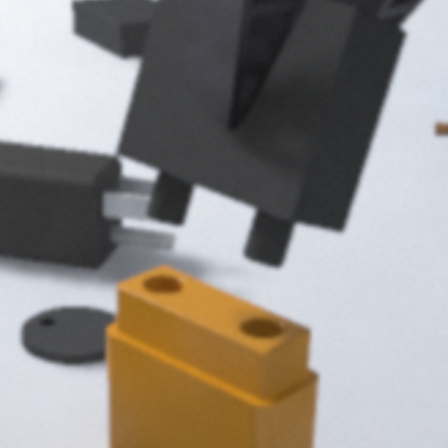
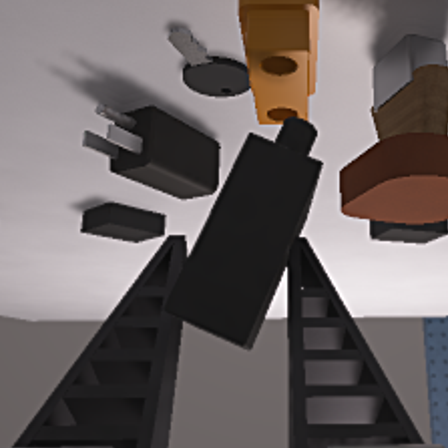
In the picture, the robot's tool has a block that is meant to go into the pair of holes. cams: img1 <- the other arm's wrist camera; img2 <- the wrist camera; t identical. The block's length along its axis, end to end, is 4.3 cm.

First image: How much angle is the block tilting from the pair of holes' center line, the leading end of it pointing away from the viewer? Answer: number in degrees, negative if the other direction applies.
-17
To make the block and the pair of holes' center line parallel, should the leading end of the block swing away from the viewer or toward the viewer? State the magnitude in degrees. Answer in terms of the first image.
17 degrees away
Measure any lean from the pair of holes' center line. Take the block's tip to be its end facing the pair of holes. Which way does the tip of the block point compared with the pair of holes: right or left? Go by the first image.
Left
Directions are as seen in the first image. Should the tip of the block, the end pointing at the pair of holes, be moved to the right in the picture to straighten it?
Yes
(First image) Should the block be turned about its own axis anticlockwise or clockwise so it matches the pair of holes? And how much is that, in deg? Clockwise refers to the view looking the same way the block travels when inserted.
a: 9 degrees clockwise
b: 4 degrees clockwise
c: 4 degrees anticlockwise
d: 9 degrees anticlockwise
c
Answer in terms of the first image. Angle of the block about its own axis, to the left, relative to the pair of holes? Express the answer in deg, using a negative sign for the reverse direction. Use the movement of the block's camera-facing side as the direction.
4
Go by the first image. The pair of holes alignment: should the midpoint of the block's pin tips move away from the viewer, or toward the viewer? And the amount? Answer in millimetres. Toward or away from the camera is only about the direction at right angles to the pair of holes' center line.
5.4 mm away
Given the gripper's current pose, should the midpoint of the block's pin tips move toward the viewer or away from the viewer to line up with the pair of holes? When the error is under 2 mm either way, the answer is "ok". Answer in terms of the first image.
Away
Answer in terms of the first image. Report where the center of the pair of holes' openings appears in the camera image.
(211, 305)
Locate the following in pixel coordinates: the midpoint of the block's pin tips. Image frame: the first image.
(211, 241)
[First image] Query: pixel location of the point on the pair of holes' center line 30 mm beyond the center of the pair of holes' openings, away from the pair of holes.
(216, 147)
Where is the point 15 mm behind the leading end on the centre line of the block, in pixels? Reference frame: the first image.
(236, 157)
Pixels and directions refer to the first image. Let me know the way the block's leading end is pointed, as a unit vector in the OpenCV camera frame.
[-0.30, 0.93, 0.21]
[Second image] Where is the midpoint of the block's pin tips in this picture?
(298, 146)
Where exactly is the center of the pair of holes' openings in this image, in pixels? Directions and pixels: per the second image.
(280, 92)
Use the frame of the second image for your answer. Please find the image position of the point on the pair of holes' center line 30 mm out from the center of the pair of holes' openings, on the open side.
(279, 217)
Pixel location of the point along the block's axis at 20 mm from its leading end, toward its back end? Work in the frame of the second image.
(261, 229)
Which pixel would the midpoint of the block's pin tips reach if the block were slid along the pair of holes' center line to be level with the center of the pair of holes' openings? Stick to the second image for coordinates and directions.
(298, 85)
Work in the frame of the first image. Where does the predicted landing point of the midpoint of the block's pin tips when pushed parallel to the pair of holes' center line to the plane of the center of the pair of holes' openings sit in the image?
(209, 319)
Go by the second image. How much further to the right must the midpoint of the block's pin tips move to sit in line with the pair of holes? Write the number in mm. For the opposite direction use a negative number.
-4.2
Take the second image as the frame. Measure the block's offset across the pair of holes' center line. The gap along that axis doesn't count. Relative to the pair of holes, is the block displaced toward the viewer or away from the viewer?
Toward the viewer
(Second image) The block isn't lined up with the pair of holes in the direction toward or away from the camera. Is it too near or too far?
Too near
